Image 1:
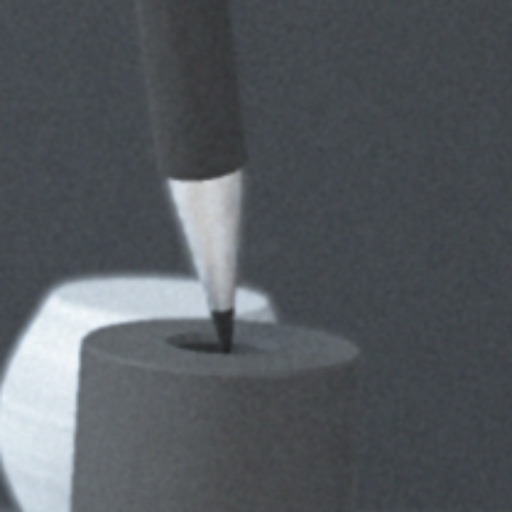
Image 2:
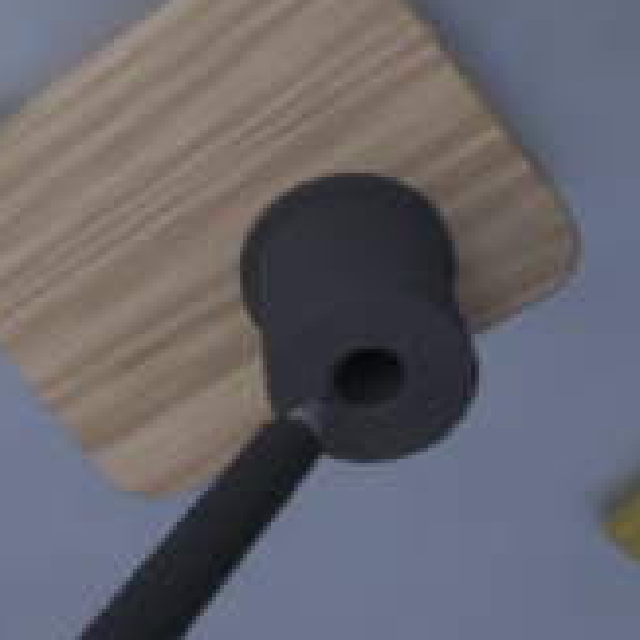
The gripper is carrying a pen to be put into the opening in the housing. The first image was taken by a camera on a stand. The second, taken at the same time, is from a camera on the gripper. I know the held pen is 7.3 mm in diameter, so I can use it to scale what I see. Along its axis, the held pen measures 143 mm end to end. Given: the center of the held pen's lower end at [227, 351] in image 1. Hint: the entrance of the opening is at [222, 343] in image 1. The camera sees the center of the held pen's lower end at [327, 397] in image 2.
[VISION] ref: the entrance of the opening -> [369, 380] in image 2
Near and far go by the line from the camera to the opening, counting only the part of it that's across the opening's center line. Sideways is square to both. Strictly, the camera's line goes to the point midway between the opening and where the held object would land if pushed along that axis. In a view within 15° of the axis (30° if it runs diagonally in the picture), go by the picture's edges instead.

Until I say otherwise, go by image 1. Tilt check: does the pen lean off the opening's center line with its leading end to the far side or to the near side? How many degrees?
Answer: far side, 16 degrees

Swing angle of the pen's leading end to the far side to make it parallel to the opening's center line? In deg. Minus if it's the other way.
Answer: -16

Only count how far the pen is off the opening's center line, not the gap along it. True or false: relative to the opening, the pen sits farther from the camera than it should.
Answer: False

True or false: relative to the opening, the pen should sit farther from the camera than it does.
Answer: True

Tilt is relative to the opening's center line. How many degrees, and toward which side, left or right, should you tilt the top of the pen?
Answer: 10 degrees, right

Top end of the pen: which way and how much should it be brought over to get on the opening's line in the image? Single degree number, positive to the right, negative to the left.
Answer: 10°
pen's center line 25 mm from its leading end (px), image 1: [191, 66]
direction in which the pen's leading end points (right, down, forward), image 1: [0.10, 0.95, 0.28]
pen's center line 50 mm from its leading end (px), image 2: [191, 563]
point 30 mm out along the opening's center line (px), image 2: [396, 498]
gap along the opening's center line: 0 mm
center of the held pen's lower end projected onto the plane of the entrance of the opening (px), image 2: [327, 396]
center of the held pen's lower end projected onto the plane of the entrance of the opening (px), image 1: [227, 355]

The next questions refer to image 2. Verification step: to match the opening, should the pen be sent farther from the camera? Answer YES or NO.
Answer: NO

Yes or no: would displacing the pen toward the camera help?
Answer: Yes

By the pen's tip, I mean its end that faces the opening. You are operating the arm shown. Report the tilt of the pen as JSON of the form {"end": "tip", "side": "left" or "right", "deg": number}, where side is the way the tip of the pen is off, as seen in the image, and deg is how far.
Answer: {"end": "tip", "side": "right", "deg": 17}

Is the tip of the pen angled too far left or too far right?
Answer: Too far right
